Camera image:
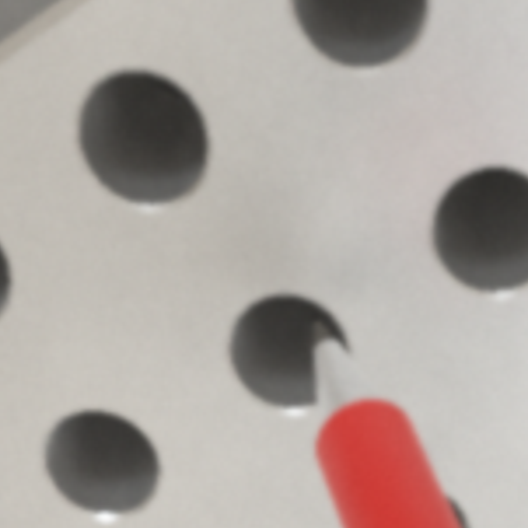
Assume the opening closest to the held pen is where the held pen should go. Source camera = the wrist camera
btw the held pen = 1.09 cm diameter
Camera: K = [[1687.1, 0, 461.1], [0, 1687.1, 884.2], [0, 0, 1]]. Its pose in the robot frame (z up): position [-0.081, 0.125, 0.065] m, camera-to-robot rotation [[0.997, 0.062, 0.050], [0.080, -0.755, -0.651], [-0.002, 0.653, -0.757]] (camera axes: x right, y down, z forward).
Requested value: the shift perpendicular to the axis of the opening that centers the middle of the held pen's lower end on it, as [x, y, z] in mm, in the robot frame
[-3.7, -6.7, 0.0]
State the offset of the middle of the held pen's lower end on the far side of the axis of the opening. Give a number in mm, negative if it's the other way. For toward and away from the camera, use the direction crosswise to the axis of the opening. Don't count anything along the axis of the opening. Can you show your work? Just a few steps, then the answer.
Leading end at (316, 326), opening at (288, 355)
Gap along the axis ≈ 6.8 mm
Pushed straight in, it lands at (320, 302)
Its miss has a component of 58.3 px closer to the camera
Scale that way ≈ 8.17 px/mm
Offset = 58.3 / 8.17 = 7.1 mm
Final answer: -7.1
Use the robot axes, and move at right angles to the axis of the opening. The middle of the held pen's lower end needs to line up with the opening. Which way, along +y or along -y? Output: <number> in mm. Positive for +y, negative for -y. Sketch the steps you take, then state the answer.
Move right ≈ -2.6 mm, along [0.99, -0.15, 0.00]
Move farther from the camera ≈ 7.1 mm, along [-0.15, -0.99, 0.00]
y: -2.6 × -0.15 + 7.1 × -0.99 = -6.6 mm
Final answer: -6.6
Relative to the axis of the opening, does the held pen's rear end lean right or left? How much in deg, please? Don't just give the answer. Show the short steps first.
Leading end at (316, 326)
30 mm back along its center line: (379, 479)
If it were straight, that would be at (296, 446)
The difference has a component of 88.4 px right
At about 9.96 px/mm, that's 88.4 / 9.96 = 8.9 mm
Its rear end leans asin(8.9 / 30) = 17° that way, so its leading end points left
Final answer: Right, 17 degrees
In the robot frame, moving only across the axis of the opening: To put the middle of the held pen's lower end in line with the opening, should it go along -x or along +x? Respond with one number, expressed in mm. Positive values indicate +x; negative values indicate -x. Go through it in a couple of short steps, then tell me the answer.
Move right ≈ -2.6 mm, along [0.99, -0.15, 0.00]
Move farther from the camera ≈ 7.1 mm, along [-0.15, -0.99, 0.00]
x: -2.6 × 0.99 + 7.1 × -0.15 = -3.6 mm
Final answer: -3.6
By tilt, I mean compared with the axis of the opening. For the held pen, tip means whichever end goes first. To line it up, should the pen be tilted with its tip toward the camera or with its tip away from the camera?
Tilt it 5° with its tip away from the camera.
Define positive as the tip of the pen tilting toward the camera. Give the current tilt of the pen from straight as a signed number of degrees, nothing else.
5
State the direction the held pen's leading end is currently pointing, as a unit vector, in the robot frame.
[-0.28, 0.12, -0.95]
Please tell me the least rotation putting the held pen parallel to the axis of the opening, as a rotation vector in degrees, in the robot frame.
[-7, -16, 0]
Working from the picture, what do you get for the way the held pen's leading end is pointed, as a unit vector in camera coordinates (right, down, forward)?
[-0.27, -0.73, 0.63]
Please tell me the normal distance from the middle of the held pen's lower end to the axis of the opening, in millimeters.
7.6 mm
